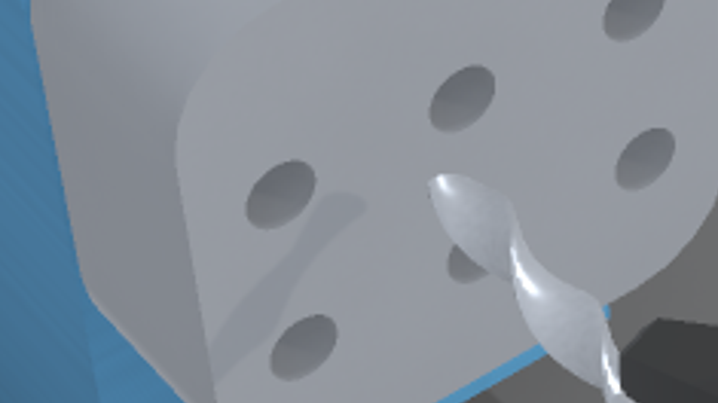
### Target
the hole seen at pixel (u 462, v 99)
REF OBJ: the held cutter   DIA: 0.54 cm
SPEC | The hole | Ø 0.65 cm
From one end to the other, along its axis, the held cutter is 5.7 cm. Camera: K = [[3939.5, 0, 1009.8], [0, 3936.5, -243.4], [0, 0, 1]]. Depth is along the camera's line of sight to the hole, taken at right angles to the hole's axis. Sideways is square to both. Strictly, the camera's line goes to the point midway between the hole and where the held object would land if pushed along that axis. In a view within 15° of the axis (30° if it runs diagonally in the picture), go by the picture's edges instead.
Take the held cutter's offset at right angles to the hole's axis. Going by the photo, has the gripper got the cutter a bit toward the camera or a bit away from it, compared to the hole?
A bit toward the camera, 3 mm.

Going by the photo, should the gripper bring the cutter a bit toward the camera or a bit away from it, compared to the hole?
A bit away from the camera, 3 mm.

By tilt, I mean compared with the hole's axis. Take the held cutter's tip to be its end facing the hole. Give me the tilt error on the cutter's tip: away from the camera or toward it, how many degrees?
Away from the camera, 2°

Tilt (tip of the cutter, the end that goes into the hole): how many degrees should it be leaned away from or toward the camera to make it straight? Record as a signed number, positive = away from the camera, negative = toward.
-2°

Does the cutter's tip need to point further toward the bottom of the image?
Yes

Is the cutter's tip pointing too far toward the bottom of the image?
No

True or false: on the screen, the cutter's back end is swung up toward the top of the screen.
False

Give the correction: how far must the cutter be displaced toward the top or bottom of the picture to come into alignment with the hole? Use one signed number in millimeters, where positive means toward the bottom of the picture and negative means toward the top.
-6 mm
